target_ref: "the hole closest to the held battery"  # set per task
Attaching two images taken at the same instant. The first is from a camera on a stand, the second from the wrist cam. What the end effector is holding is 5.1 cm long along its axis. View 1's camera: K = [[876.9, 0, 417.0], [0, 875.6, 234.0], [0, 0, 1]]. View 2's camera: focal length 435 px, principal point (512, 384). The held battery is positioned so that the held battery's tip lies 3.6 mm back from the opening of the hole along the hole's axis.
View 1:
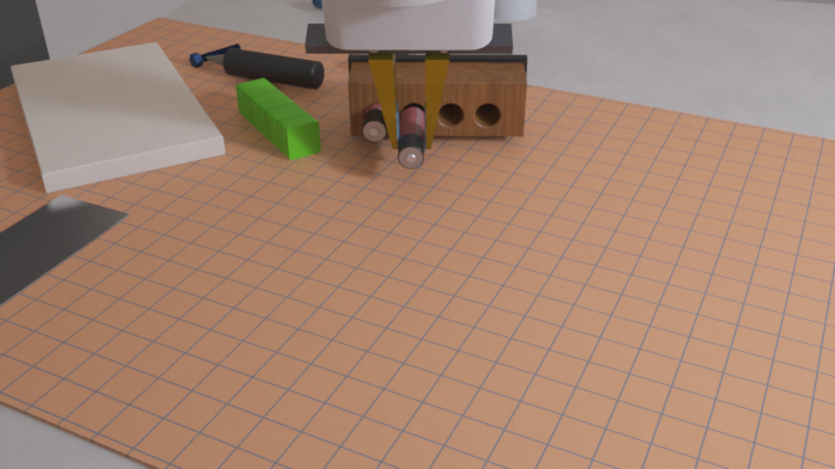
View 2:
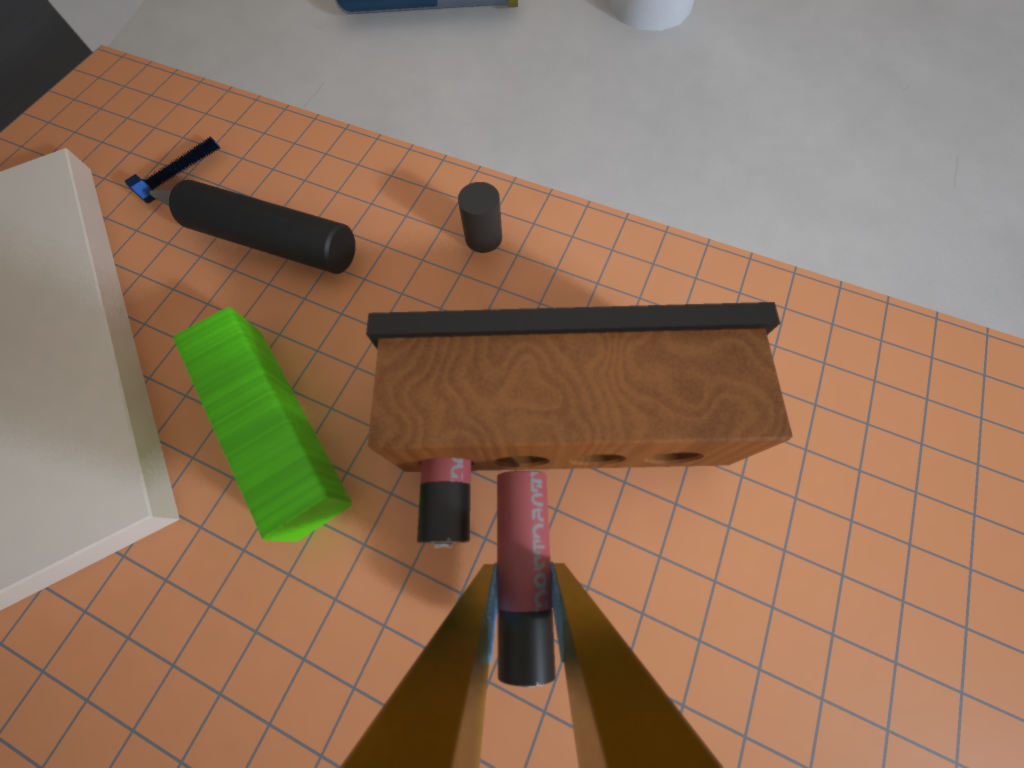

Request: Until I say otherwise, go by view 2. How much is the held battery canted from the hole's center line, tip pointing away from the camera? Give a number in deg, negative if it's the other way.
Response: 0
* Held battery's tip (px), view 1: (413, 118)
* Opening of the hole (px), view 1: (413, 115)
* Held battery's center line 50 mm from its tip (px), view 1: (410, 157)
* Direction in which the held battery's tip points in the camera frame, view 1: [0.02, -0.54, 0.84]
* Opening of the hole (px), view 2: (521, 461)
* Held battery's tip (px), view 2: (521, 474)
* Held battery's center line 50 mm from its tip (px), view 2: (526, 679)
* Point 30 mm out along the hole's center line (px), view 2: (524, 574)
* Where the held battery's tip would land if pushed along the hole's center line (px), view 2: (521, 461)
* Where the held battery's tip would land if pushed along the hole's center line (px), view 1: (413, 115)
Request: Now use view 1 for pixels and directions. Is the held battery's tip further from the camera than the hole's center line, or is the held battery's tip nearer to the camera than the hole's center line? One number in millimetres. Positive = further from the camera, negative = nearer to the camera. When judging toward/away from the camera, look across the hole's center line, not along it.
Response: 0
